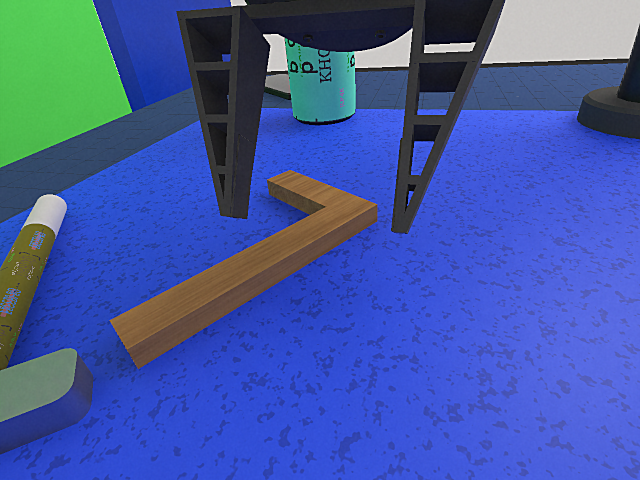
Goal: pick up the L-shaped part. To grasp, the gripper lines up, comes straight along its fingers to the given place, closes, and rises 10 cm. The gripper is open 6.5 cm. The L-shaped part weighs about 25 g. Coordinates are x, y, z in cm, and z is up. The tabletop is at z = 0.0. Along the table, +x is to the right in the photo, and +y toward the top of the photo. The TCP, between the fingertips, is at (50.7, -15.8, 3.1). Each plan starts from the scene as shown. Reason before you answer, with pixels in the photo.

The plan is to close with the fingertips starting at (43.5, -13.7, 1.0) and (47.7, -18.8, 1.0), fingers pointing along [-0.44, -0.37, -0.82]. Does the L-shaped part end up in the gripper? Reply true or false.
Open fingertips: (171, 247) and (234, 317)
Their height above the table: 1.0 cm
Way in: clear.
The fingers overlap it by 0.6 cm from their tips.
Width at the pads: 1.9 cm
Once gripped, the pads press on it head-on.
Weight: about 25 g
Center of mass: (282, 237)
The pads can hold that.
Answer: true

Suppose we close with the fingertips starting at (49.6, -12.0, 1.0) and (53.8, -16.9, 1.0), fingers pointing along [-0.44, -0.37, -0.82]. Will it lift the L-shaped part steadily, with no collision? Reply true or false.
Open fingertips: (294, 220) and (389, 275)
Their height above the table: 1.0 cm
Way in: clear.
The fingers overlap it by 0.5 cm from their tips.
Width at the pads: 2.0 cm
Once gripped, the pads press on it about 10° from head-on.
Weight: about 25 g
Center of mass: (282, 237)
The pads can hold that.
Answer: true
